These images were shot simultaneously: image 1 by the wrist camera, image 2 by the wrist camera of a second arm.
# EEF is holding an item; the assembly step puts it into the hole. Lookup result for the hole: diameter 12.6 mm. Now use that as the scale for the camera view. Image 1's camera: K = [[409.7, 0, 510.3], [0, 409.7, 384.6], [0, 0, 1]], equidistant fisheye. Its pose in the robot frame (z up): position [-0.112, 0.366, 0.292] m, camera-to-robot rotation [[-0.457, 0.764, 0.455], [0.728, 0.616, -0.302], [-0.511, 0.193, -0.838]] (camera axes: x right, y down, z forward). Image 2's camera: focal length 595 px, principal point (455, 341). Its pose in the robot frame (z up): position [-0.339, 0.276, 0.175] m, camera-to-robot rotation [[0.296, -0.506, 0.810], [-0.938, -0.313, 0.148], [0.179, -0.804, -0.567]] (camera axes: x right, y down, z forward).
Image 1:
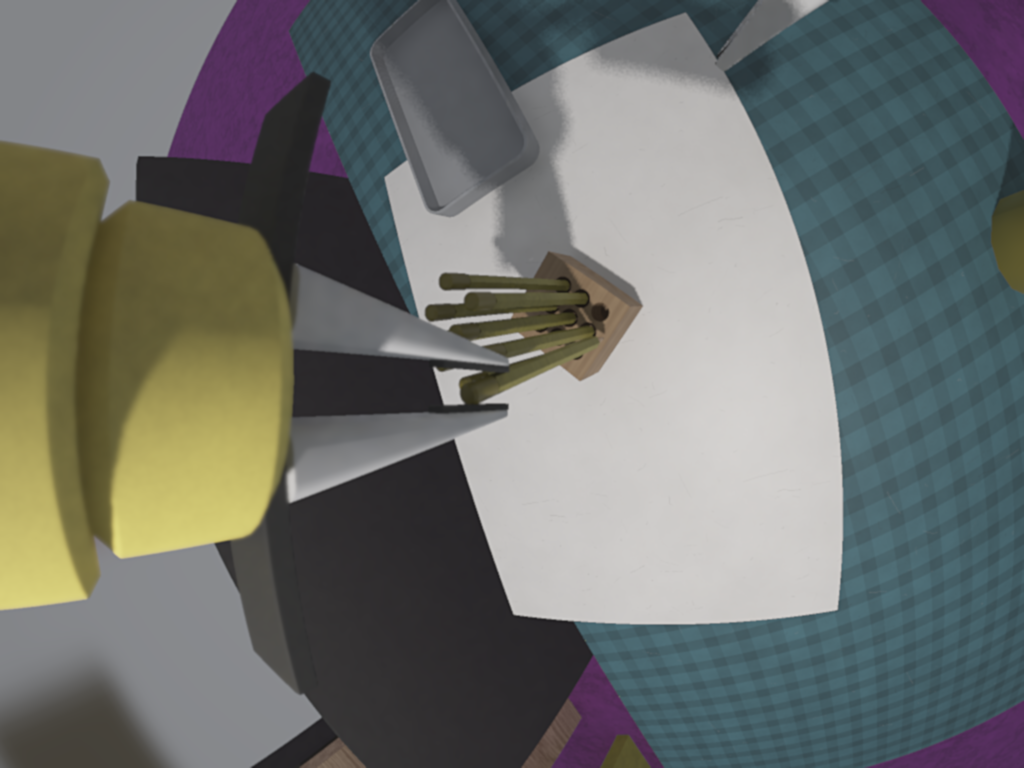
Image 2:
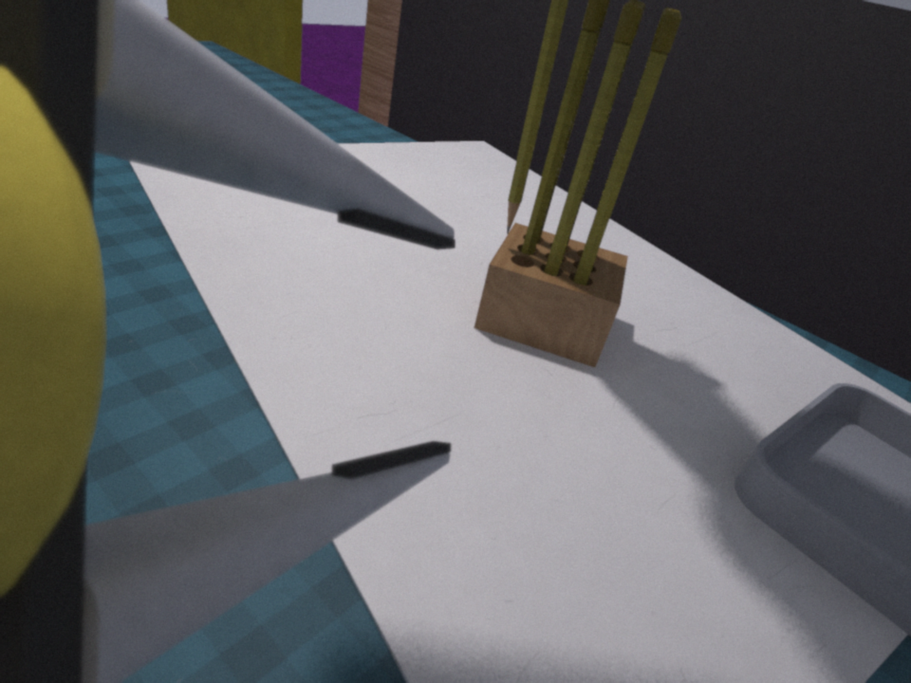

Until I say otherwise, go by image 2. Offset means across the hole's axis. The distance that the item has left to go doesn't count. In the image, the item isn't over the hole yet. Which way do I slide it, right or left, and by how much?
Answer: Right, 11.4 mm

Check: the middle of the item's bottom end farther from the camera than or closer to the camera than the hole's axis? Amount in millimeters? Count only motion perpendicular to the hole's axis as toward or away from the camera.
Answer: farther, 12.1 mm

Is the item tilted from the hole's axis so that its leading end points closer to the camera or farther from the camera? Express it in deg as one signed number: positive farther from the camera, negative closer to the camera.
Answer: -2

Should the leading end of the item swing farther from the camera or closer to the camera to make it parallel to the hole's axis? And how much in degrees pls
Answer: farther, 2°
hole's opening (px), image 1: (600, 312)
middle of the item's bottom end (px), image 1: (603, 338)
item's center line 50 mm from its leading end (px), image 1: (573, 350)
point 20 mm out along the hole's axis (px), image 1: (589, 313)
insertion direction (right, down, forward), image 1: [0.51, -0.19, 0.84]
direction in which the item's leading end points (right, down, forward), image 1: [0.50, -0.23, 0.83]
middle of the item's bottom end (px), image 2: (507, 233)
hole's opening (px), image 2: (522, 261)
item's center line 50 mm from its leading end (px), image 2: (528, 138)
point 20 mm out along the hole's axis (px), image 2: (532, 226)
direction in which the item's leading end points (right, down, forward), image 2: [-0.16, 0.83, 0.54]
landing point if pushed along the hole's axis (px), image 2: (504, 246)
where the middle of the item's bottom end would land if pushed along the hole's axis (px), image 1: (606, 337)

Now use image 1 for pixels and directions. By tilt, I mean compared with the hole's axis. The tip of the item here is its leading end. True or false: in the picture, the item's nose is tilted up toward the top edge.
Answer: True

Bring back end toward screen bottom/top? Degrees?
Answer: Toward screen top, 2°

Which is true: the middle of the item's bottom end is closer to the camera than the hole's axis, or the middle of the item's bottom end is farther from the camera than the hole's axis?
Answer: closer

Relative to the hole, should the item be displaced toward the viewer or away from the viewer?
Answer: Away from the viewer
